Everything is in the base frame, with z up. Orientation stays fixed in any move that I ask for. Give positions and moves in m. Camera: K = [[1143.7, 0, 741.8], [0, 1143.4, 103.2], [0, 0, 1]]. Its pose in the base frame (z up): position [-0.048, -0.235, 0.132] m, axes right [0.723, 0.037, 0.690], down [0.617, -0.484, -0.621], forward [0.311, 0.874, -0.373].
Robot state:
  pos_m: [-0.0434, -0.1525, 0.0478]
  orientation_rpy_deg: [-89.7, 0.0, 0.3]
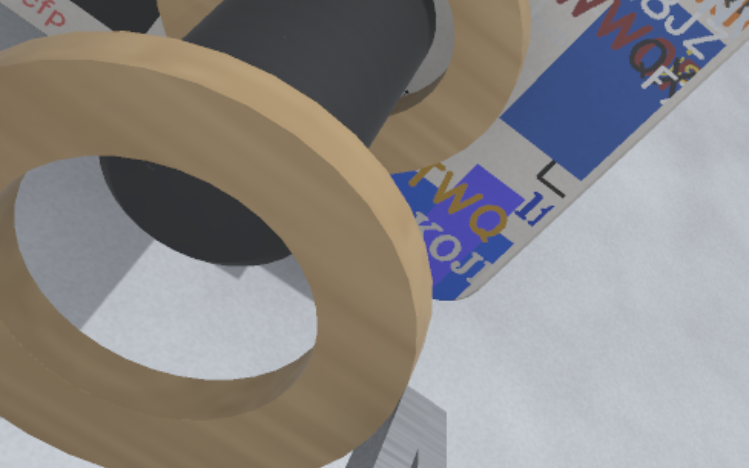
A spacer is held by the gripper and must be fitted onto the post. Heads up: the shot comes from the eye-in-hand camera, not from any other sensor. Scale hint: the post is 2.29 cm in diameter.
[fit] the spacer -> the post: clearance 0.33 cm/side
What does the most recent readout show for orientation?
[-89.7, 0.0, 0.3]
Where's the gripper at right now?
[-0.0434, -0.1525, 0.0478]
